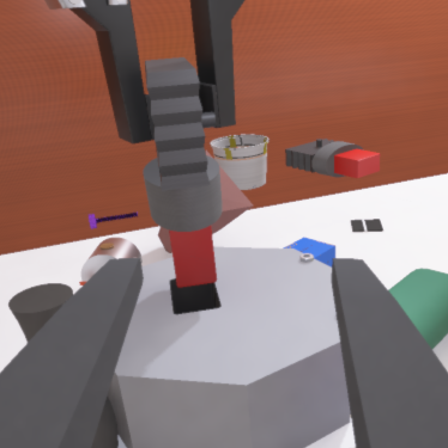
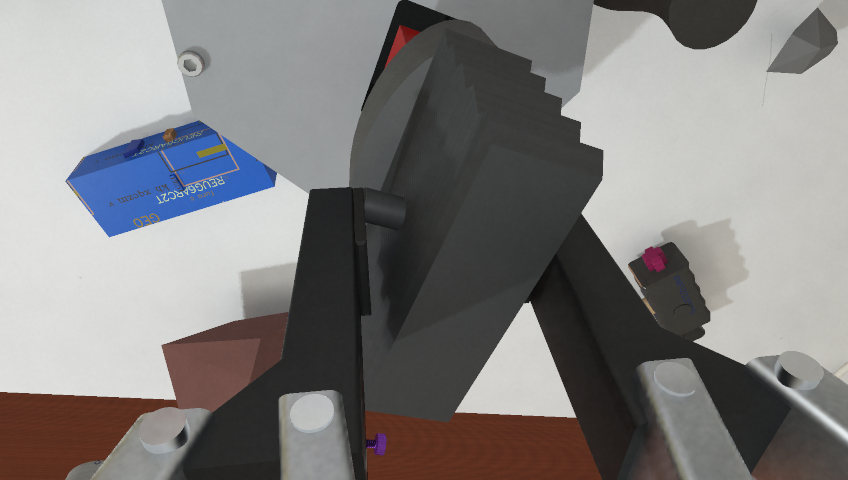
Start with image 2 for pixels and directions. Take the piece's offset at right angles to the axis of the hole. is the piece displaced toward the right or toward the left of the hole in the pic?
toward the left

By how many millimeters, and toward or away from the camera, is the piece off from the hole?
1 mm away from the camera.

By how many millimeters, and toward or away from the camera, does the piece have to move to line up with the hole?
1 mm toward the camera.

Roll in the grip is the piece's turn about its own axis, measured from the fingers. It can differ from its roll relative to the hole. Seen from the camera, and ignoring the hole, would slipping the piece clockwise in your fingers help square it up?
No

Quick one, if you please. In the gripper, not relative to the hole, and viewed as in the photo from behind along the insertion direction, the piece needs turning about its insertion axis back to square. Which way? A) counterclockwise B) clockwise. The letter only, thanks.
A

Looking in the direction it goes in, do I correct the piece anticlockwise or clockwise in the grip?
anticlockwise
